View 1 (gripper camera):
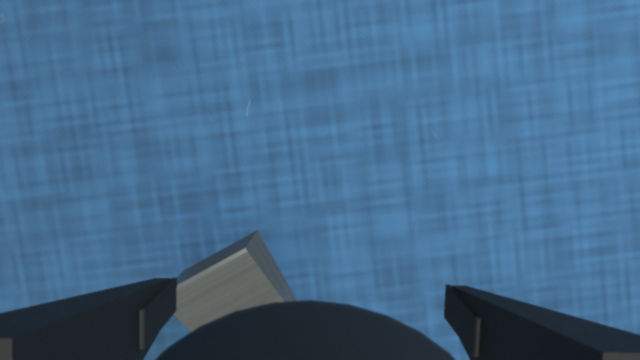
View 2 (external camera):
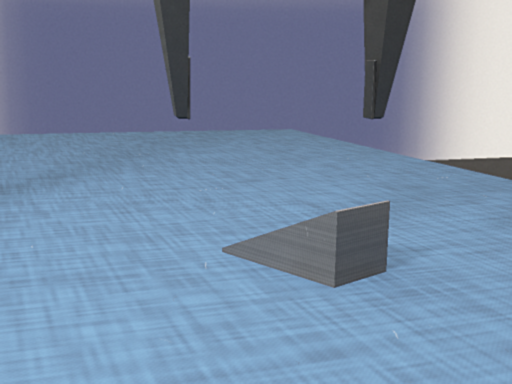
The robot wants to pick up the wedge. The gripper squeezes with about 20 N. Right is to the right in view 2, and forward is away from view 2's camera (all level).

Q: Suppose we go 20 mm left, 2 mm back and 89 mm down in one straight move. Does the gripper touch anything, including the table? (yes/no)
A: yes
